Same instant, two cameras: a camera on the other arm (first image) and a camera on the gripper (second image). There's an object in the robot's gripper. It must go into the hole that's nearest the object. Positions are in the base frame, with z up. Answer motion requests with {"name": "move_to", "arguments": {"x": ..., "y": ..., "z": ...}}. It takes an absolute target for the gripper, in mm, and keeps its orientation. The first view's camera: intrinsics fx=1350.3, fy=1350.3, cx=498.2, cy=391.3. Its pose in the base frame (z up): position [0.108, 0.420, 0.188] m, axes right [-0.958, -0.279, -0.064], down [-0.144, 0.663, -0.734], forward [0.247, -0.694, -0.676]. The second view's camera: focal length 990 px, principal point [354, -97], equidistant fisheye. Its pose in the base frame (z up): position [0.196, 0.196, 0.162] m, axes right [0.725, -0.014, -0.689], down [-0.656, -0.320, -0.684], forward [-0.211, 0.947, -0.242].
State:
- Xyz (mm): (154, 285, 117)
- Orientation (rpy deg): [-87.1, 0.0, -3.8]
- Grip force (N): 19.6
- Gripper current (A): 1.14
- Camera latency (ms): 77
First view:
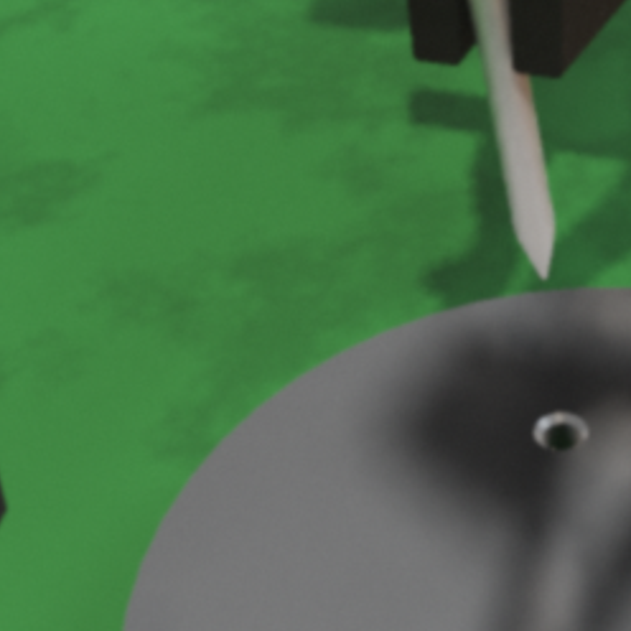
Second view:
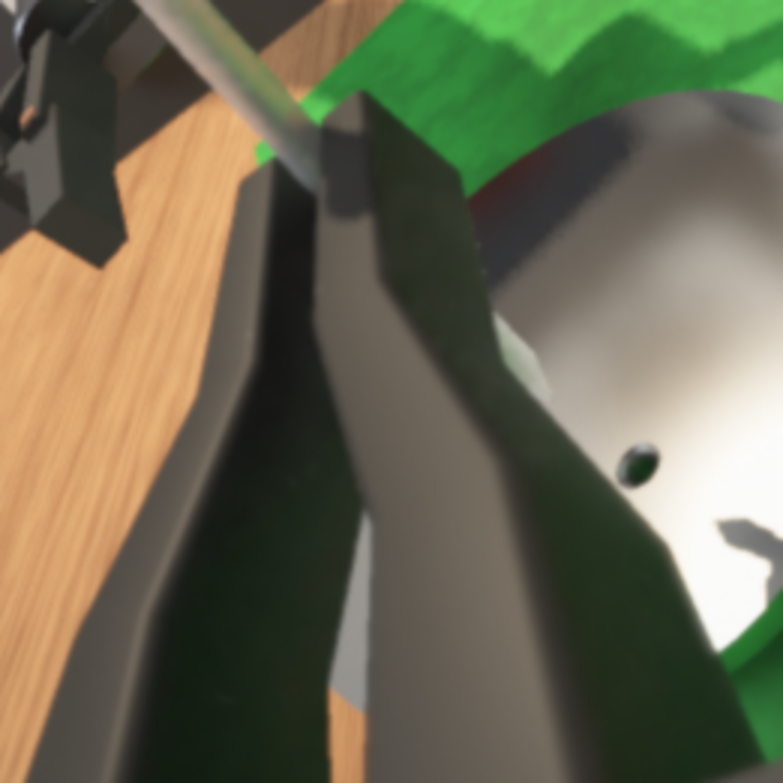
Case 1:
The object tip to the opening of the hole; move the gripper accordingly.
{"name": "move_to", "arguments": {"x": 152, "y": 288, "z": 91}}

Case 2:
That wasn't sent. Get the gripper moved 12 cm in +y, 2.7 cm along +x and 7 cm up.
{"name": "move_to", "arguments": {"x": 181, "y": 405, "z": 187}}

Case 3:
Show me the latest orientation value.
[-87.1, 0.0, -3.8]
